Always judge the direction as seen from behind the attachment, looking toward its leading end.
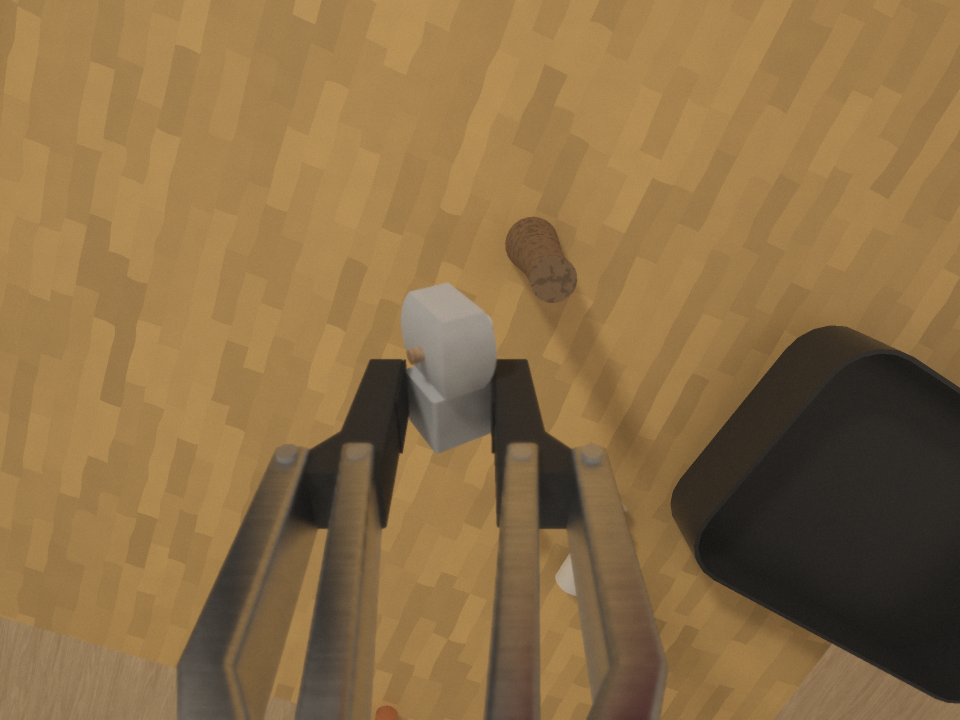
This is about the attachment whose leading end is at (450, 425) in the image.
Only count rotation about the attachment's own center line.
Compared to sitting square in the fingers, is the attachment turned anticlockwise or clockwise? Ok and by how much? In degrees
Anticlockwise, 30°
